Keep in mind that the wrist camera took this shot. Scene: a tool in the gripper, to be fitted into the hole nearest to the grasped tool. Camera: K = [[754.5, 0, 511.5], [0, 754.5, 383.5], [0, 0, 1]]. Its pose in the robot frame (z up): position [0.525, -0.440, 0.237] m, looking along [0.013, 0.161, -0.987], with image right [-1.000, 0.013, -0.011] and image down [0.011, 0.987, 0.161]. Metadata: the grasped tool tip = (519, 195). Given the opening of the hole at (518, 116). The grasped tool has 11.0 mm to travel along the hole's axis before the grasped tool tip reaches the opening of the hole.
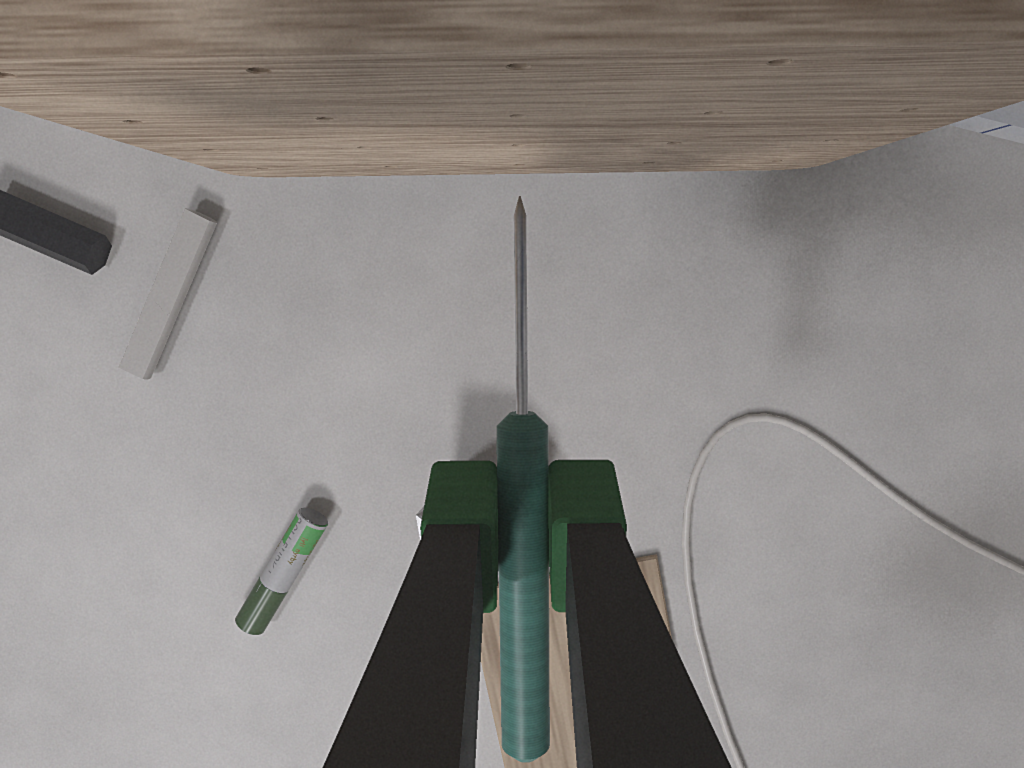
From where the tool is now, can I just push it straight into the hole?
Yes. It's lined up and straight, so slide it straight in.
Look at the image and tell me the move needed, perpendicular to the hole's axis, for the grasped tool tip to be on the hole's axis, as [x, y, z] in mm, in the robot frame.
[0.0, 0.0, 0.2]
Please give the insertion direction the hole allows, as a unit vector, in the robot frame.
[0.00, -1.00, 0.00]
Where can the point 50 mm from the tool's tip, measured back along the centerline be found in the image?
(523, 526)
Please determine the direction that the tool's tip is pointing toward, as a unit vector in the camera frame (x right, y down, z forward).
[-0.01, -0.99, -0.16]
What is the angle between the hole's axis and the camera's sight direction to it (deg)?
80°
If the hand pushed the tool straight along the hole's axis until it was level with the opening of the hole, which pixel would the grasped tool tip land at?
(518, 116)
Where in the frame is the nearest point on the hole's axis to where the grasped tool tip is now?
(519, 195)
